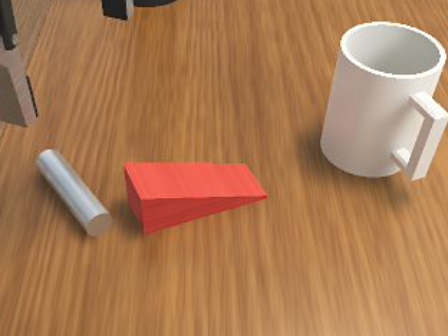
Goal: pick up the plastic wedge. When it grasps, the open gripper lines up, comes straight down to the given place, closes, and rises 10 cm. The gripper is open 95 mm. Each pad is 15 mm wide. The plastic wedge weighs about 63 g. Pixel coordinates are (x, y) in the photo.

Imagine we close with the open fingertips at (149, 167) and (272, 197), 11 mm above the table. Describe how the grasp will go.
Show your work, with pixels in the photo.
Way in: clear.
The fingers overlap it by 15 mm from their tips.
They meet a corner or a slope.
That's too steep for friction to hold.
Answer: It slips out of the fingers as they lift.
